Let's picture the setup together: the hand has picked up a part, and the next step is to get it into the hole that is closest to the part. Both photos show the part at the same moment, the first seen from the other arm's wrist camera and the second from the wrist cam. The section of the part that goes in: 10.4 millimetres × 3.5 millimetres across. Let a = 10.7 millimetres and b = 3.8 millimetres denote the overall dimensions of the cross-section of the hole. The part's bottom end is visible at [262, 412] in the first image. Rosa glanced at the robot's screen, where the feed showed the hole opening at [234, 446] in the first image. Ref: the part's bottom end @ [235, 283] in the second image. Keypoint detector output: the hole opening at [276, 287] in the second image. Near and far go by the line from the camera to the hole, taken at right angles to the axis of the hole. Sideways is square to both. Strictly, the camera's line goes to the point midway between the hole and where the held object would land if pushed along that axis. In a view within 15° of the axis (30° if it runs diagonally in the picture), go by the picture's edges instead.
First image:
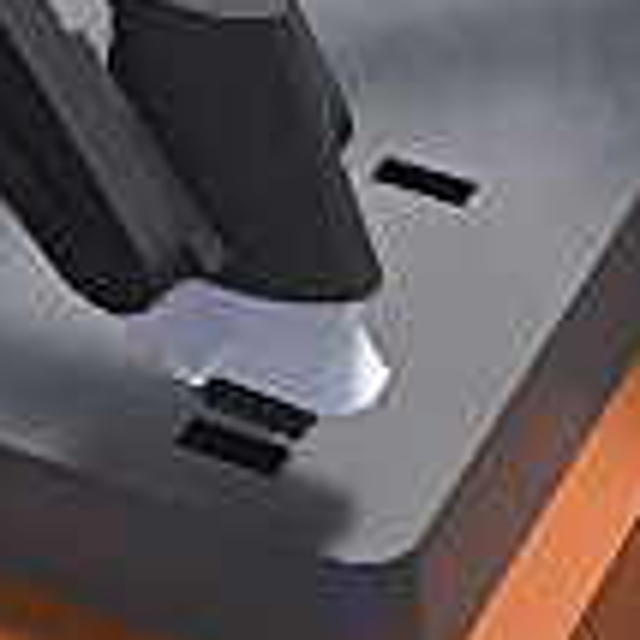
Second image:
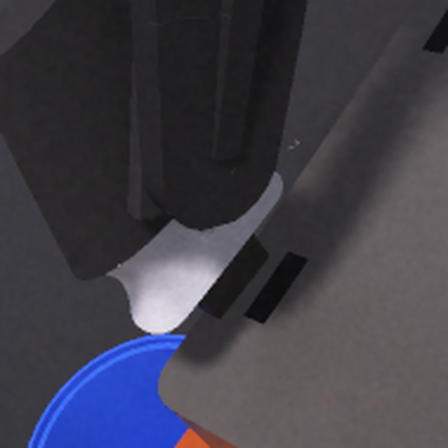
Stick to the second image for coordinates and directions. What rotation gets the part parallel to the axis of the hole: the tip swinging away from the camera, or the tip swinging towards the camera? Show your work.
If it were straight, the part would be seen about 43° from end-on
It's seen about 42° from end-on
Its tail end leans 43 - 42 = 1° towards the camera, so its tip points away from the camera
Answer: Towards
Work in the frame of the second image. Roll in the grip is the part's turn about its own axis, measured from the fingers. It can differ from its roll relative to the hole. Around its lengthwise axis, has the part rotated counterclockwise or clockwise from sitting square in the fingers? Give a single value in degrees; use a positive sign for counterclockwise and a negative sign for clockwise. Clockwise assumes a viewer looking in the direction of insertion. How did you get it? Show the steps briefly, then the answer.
Across its tip, its midline runs from [211, 314] to [259, 253]
Square in the fingers, that would run from [207, 311] to [263, 255]
So it's rolled about 9° counterclockwise
Answer: +9
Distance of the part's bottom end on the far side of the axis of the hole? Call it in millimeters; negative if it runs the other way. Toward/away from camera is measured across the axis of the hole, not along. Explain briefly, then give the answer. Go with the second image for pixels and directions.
The second image: tip at [235, 283], hole at [276, 287]
The first image: tip at [262, 412], hole at [234, 446]
Let g be the gap along the axis, d the offset away from the second image's camera, and s the offset to the right in the second image
s ≈ -3.8 mm
In the second image it looks 3.5 mm out along the axis: 0.67 g + 0.74 d + 0.01 s = 3.5
In the first image it looks 2.6 mm out along the axis: 0.66 g - 0.38 d + 0.65 s = 2.6
Solving: g = 6.9 mm, d = -1.4 mm
Answer: -1.4
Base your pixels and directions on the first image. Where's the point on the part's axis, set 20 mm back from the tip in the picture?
[239, 253]
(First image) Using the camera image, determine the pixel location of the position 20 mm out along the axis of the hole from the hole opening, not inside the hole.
[206, 299]
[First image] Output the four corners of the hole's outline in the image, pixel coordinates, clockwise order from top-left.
[194, 416], [294, 449], [274, 478], [173, 444]
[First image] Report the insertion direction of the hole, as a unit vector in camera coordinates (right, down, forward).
[0.02, 0.71, 0.71]
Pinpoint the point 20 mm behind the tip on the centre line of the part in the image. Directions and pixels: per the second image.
[163, 191]
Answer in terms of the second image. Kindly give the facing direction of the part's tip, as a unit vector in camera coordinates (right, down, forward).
[0.52, 0.63, 0.58]
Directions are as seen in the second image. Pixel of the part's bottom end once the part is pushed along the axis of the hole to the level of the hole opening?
[258, 311]
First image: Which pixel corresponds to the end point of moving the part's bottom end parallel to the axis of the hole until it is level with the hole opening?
[271, 460]
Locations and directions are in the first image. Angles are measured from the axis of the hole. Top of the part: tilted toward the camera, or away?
Away
